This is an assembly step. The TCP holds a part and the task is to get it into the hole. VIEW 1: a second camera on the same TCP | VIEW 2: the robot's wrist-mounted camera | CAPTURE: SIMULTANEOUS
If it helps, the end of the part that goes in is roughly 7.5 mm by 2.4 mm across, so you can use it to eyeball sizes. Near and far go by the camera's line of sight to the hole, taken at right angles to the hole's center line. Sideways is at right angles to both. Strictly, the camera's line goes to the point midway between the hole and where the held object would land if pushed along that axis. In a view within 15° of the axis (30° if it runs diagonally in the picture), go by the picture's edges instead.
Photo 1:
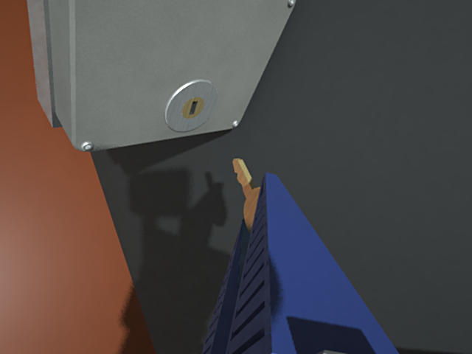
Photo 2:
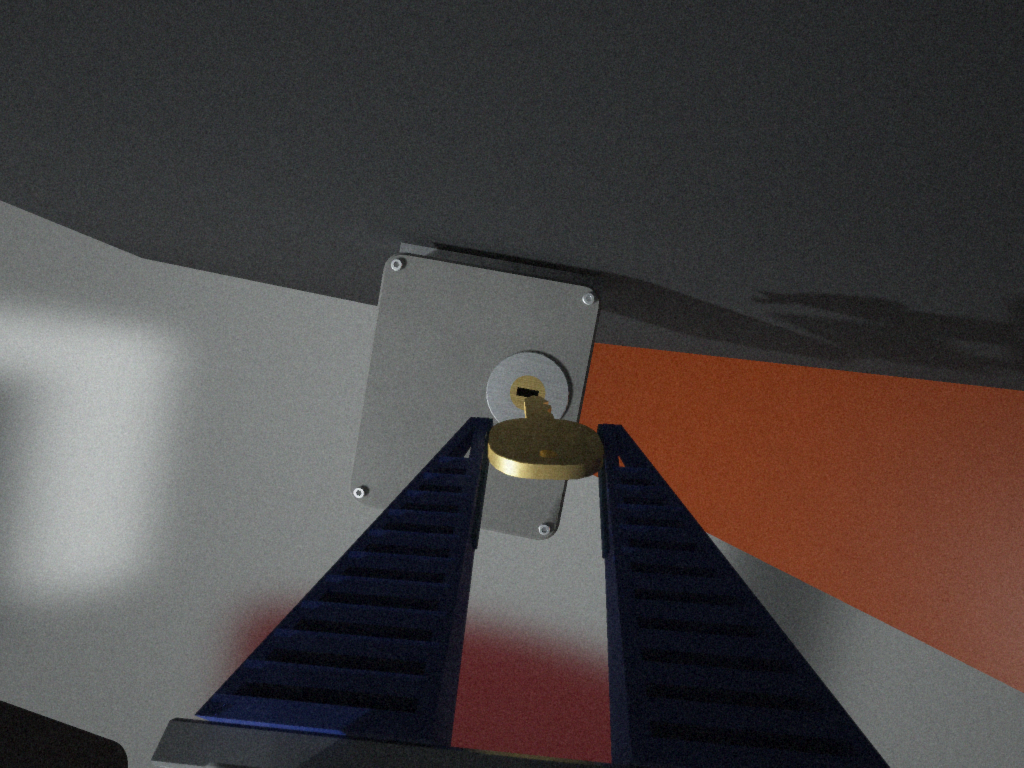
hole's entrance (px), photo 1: [193, 108]
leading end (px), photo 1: [235, 160]
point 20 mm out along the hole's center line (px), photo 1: [214, 132]
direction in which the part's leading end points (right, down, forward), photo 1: [-0.37, -0.80, 0.47]
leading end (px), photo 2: [536, 399]
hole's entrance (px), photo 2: [527, 393]
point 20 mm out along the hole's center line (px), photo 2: [526, 397]
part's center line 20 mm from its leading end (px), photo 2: [540, 424]
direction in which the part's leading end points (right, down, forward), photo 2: [-0.01, -0.30, 0.95]
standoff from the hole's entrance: 37.2 mm
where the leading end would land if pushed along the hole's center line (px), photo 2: [536, 390]
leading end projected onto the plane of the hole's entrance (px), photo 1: [194, 112]
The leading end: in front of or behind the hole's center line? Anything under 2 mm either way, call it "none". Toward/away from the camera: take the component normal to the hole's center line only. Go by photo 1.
behind
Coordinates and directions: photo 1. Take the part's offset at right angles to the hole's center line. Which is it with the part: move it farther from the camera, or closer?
Move it closer to the camera, 3.1 mm.
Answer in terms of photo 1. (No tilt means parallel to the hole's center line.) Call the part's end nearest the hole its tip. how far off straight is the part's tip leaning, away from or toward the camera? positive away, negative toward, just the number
+6°
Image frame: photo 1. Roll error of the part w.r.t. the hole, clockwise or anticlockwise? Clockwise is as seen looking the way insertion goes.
anticlockwise
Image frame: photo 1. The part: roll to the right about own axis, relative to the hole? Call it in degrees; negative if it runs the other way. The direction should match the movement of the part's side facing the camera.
-8
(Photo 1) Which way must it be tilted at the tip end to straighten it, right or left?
left
